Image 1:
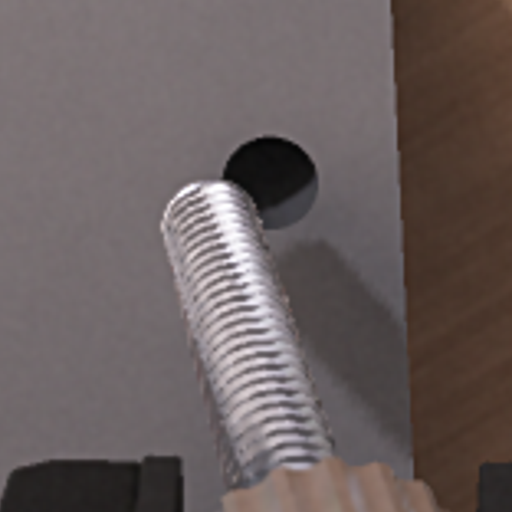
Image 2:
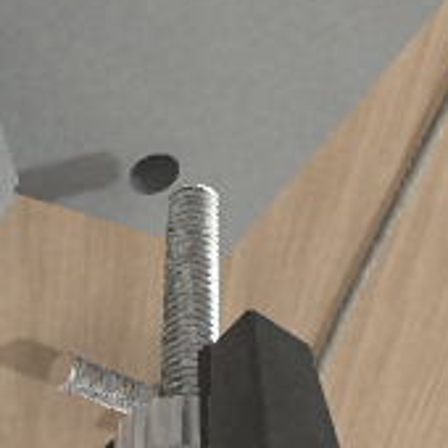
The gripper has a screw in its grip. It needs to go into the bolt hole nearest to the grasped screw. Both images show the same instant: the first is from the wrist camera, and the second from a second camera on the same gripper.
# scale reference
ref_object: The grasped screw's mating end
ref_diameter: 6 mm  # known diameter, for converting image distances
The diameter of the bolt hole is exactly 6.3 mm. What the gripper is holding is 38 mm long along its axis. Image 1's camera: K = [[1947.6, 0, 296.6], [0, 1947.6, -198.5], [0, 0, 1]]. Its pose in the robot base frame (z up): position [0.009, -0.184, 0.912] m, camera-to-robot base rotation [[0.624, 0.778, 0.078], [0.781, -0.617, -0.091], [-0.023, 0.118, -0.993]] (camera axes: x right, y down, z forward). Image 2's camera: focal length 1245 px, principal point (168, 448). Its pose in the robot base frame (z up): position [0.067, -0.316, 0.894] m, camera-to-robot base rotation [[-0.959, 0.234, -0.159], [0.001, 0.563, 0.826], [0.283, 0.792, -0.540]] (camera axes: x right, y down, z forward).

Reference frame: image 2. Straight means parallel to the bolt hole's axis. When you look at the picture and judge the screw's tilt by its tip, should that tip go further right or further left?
The tip should go further left.
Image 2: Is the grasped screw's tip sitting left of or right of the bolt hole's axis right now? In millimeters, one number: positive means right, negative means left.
3.0
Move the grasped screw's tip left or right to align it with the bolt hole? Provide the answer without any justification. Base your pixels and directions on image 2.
left
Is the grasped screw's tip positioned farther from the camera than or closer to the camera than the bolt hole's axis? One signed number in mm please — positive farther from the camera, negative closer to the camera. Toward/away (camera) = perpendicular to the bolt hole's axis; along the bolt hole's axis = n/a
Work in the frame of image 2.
-1.8
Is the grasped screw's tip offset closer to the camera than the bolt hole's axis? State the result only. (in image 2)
yes
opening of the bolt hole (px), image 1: (270, 183)
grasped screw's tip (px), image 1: (208, 219)
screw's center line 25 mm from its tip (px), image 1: (286, 486)
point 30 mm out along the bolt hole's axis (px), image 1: (248, 370)
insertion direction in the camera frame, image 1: [0.02, -0.12, 0.99]
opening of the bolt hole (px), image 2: (154, 174)
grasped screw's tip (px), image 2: (193, 199)
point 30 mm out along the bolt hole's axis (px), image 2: (233, 366)
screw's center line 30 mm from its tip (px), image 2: (187, 418)
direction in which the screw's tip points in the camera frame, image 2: [0.03, -0.84, 0.54]
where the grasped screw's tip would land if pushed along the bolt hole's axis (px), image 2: (173, 153)
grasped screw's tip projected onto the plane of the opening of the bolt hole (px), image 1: (216, 179)
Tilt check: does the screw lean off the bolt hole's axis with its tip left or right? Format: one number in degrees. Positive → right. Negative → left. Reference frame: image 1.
-14
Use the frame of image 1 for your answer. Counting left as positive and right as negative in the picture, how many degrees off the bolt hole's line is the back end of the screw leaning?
-14°
